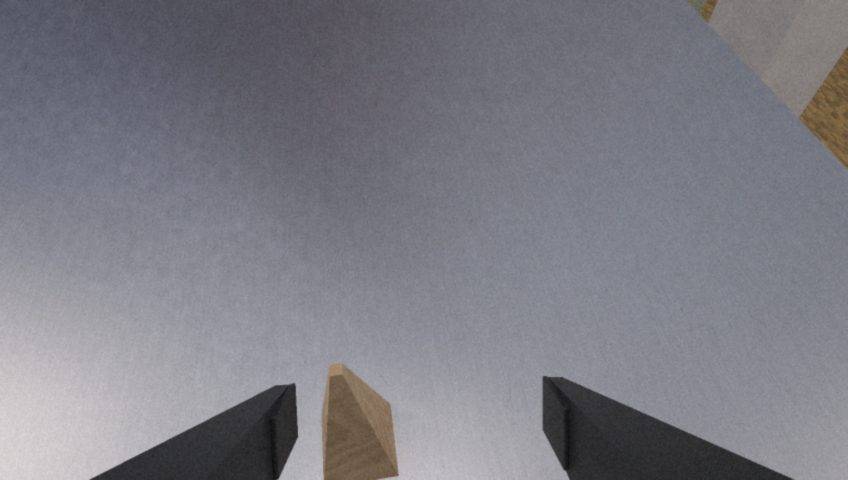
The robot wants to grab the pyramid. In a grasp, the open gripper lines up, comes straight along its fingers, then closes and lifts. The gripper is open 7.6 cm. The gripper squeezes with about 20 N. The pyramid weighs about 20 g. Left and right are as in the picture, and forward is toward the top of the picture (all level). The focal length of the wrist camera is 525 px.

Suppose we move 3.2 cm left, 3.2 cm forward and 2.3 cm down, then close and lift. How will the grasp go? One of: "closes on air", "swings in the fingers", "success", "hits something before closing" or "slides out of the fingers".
success

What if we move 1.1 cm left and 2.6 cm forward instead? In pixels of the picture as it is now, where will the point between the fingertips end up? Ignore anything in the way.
(388, 332)

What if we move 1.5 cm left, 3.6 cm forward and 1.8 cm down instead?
(380, 331)
